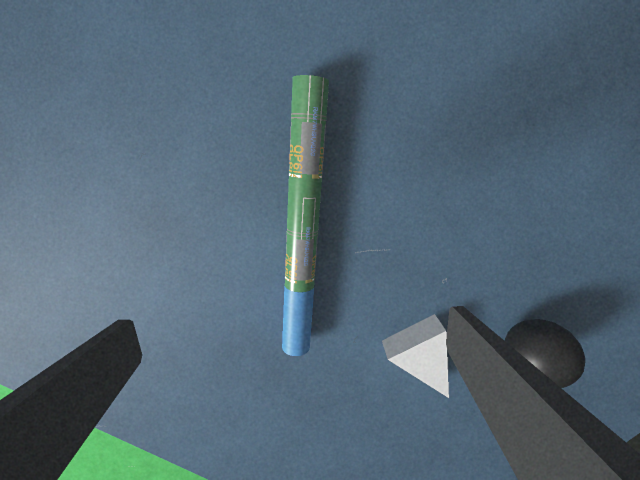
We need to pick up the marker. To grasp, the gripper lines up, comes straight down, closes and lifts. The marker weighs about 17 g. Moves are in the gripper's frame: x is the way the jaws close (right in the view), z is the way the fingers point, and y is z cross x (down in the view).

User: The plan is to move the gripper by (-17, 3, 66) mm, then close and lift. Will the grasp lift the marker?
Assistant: No.

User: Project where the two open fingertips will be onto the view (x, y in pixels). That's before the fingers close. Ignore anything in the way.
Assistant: (182, 263) and (359, 255)

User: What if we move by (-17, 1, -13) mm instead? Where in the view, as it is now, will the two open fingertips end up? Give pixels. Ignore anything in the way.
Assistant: (38, 378) and (398, 365)

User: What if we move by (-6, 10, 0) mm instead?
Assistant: (126, 368) and (423, 357)

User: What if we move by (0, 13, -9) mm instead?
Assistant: (129, 398) and (457, 386)

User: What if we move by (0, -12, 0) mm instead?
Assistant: (127, 300) and (451, 287)
